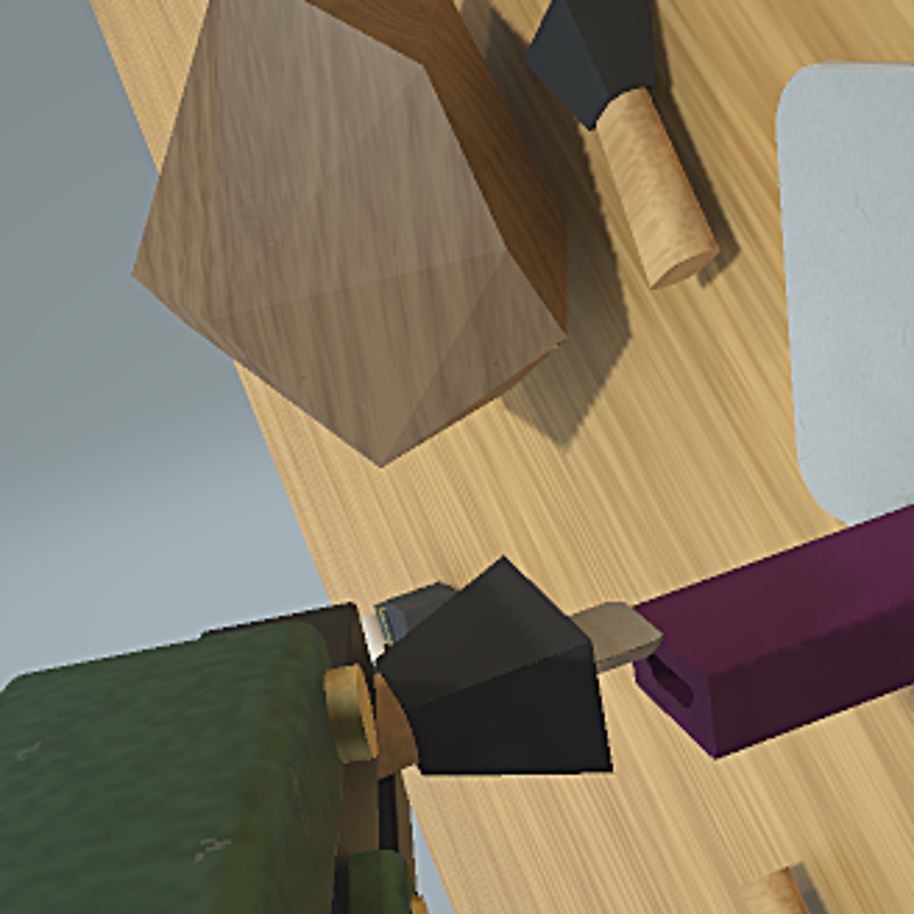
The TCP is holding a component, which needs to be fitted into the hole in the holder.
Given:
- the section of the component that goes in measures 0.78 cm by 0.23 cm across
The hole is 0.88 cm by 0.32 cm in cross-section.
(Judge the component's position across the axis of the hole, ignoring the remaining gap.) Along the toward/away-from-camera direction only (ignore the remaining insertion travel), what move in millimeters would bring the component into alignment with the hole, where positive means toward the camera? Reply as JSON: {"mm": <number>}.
{"mm": -9.7}
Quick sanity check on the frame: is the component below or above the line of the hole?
Above
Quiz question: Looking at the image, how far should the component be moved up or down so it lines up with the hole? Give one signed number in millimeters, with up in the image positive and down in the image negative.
-5.1 mm
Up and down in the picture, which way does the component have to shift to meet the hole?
Down
